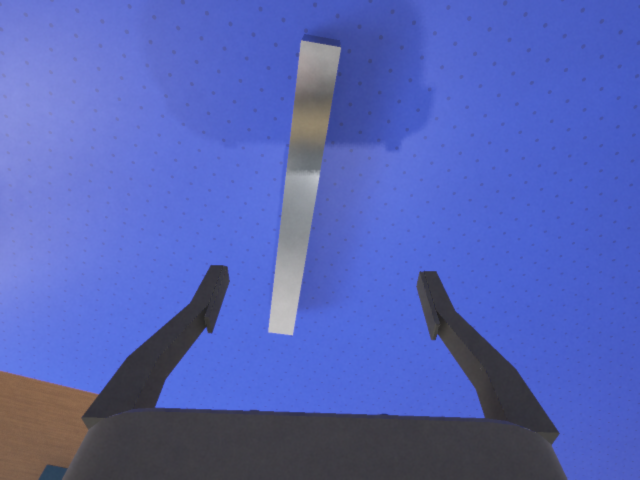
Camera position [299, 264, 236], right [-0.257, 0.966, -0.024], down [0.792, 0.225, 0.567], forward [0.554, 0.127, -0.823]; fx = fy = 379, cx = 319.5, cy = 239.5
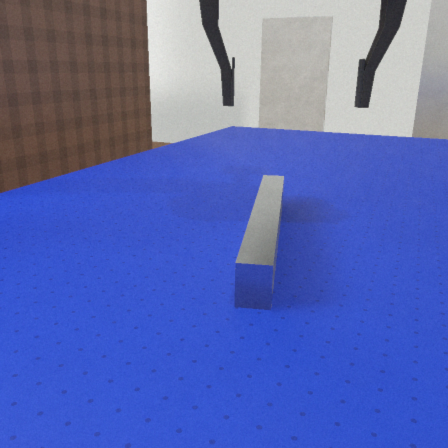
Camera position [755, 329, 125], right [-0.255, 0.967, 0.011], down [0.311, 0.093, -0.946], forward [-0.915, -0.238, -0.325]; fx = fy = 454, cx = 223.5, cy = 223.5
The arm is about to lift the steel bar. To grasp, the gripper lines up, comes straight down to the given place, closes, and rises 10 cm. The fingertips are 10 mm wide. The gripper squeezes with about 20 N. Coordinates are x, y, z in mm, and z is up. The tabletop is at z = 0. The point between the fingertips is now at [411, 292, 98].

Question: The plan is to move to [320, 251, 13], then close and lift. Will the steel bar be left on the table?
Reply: Yes

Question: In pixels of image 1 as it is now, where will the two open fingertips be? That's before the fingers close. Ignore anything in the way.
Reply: [207, 16] and [381, 20]

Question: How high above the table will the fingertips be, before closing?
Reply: 13 mm

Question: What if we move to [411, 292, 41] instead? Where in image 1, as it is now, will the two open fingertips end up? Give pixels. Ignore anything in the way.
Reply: [250, 211] and [399, 215]

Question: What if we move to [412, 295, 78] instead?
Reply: [242, 249] and [413, 254]

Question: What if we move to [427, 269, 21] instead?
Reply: [216, 208] and [352, 211]

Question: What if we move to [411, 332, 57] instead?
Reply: [313, 241] and [468, 245]
